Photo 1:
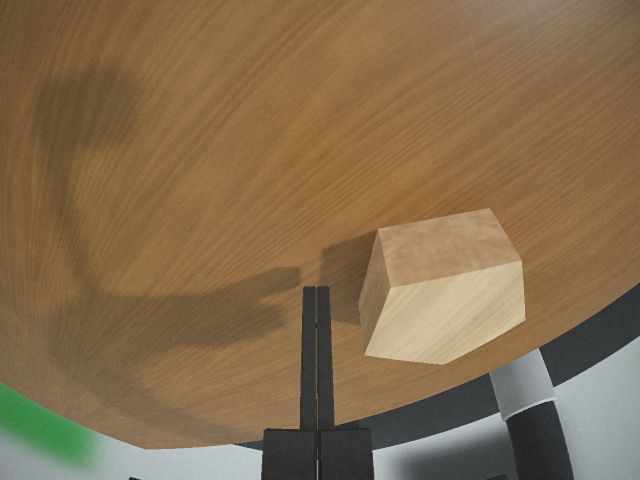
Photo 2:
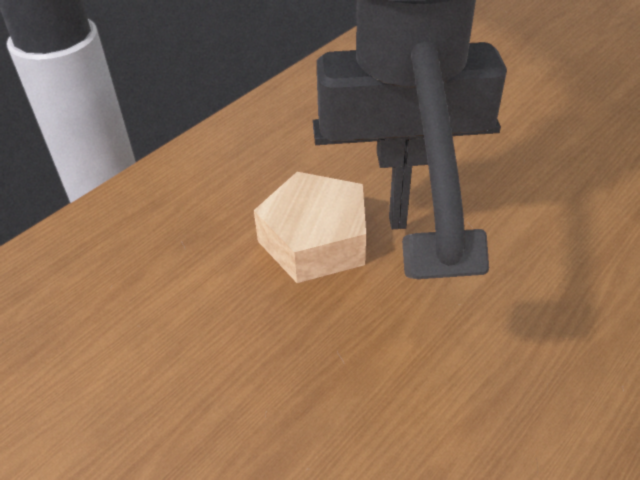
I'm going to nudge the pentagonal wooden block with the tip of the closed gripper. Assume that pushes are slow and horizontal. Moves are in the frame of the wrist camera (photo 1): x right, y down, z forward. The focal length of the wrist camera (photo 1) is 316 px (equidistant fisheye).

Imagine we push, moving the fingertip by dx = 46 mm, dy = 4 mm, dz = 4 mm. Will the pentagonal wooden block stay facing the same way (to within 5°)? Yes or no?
Yes

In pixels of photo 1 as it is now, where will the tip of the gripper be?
(416, 299)

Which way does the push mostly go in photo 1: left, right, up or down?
right

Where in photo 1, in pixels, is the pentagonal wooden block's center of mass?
(443, 296)

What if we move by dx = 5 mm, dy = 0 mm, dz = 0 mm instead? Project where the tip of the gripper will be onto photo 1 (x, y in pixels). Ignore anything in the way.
(328, 294)

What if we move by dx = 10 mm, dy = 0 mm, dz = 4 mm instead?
(339, 292)

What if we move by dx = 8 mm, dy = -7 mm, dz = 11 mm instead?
(334, 274)

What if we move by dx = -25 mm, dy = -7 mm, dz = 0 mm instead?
(258, 277)

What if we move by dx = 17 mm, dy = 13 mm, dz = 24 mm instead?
(350, 310)

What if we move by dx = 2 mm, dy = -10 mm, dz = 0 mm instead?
(320, 271)
